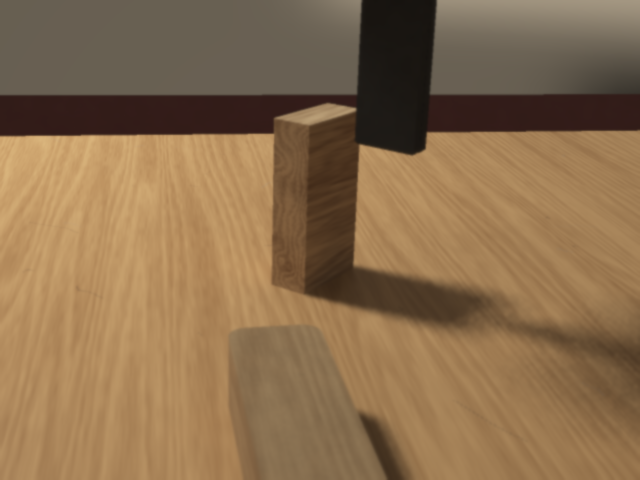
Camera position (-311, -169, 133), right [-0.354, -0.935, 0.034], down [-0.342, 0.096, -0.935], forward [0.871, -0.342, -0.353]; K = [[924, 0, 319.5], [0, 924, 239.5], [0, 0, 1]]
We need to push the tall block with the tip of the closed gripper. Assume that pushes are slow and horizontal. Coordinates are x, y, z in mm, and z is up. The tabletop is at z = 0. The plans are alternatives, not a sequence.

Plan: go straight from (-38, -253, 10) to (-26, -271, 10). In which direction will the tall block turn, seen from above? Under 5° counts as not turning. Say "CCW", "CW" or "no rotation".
no rotation

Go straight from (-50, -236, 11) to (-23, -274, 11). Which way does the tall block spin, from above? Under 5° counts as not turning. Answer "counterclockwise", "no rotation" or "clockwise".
no rotation
